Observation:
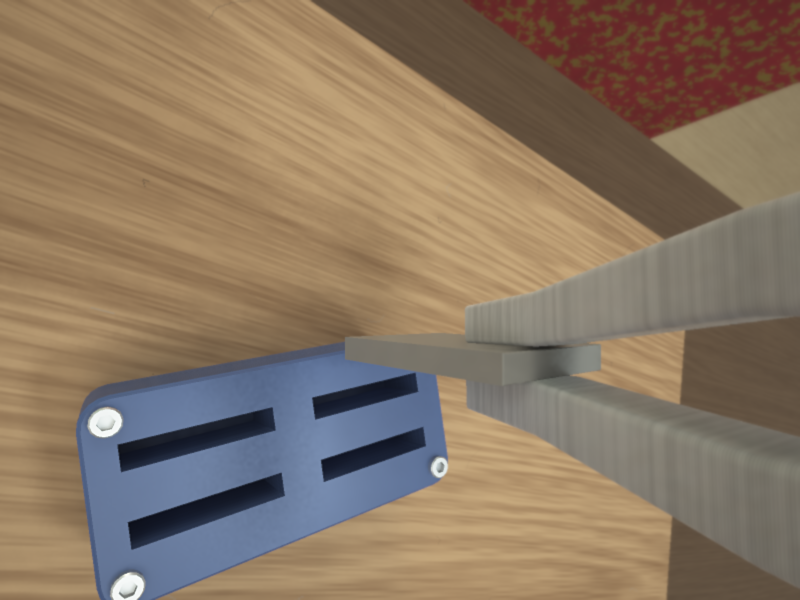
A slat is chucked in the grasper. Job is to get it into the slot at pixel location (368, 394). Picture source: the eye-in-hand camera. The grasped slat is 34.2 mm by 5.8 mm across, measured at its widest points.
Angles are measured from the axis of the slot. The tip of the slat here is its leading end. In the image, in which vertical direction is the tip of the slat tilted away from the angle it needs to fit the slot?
Up
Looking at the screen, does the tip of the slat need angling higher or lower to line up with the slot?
Lower
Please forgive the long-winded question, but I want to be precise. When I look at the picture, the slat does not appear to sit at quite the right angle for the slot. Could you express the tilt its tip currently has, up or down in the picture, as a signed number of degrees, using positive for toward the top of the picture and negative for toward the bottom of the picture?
+4°
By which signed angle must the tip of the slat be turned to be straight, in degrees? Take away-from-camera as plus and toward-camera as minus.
+7°
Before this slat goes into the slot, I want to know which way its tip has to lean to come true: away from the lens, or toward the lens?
Away from the lens
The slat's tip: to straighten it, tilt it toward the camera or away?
Away, by 7°.
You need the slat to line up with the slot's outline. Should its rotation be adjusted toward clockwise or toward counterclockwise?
It should be adjusted toward counterclockwise.
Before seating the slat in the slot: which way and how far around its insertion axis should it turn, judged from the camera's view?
counterclockwise 7°
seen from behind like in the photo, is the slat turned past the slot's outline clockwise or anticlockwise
clockwise
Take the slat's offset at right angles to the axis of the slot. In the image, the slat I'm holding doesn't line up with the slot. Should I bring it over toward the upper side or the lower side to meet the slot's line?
lower
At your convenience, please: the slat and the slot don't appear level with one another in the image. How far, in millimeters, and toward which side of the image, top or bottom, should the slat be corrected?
Toward the bottom, 15 mm
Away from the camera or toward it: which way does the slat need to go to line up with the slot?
toward
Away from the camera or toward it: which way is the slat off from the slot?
away
